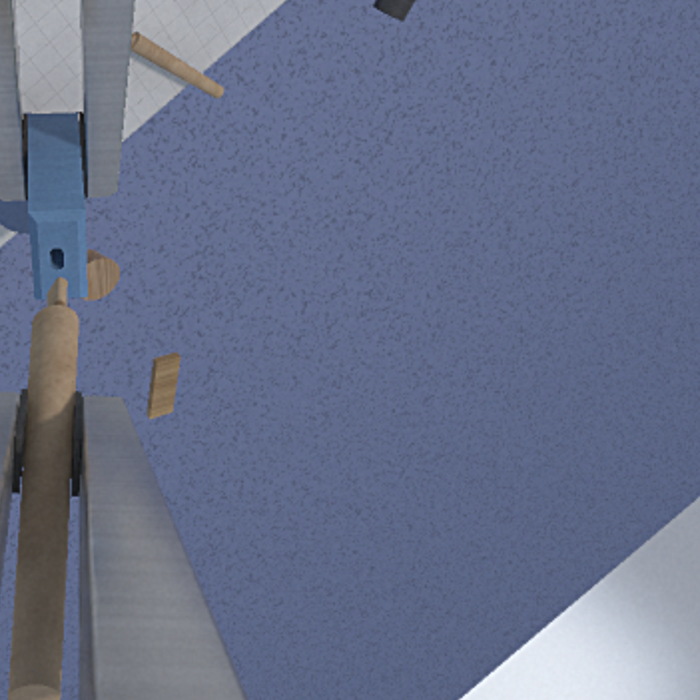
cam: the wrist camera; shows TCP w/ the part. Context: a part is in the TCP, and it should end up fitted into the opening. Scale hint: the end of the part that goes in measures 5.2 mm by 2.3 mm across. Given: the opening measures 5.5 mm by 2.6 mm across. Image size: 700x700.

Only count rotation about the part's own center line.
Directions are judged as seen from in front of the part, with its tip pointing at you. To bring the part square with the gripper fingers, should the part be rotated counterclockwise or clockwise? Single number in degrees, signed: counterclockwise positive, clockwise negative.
-24
